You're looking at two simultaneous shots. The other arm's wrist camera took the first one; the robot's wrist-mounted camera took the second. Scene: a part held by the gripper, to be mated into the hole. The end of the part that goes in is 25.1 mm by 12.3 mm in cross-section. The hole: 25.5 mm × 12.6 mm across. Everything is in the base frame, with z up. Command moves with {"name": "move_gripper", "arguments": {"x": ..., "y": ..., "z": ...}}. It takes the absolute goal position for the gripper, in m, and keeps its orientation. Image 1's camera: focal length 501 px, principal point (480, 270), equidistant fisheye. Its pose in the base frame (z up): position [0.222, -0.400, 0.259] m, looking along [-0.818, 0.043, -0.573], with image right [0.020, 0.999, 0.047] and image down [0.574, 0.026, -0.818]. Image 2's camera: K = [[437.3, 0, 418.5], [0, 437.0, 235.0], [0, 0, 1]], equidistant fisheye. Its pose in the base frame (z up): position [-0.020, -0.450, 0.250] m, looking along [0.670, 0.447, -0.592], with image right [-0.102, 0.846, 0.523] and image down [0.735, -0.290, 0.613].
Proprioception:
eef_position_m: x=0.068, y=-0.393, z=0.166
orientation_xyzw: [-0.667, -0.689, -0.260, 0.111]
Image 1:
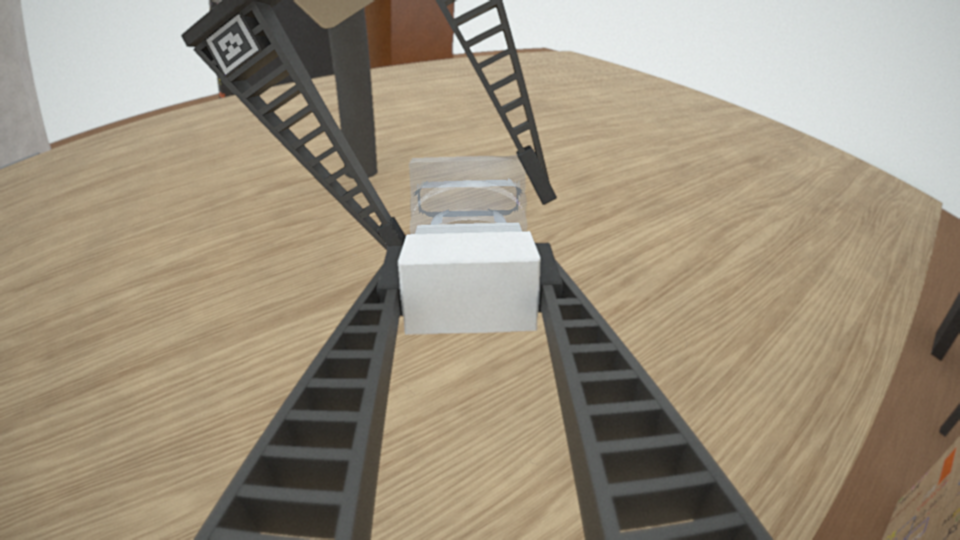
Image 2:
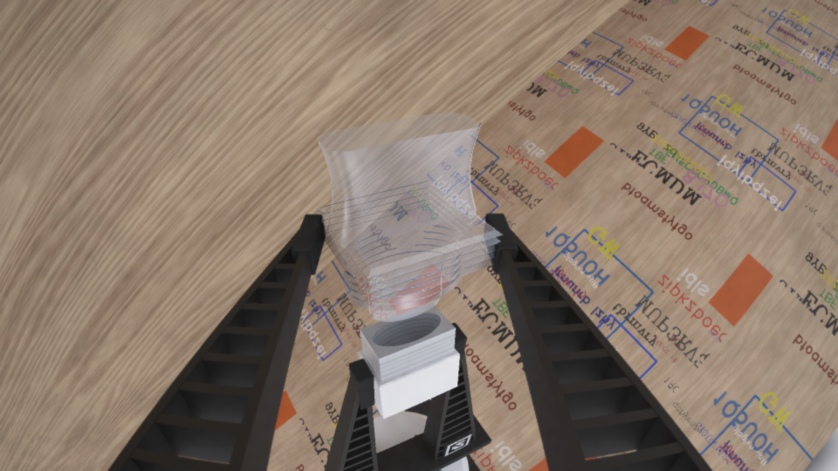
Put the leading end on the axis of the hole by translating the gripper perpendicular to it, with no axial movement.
{"name": "move_gripper", "arguments": {"x": 0.068, "y": -0.393, "z": 0.166}}

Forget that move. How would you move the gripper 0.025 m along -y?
{"name": "move_gripper", "arguments": {"x": 0.068, "y": -0.418, "z": 0.166}}
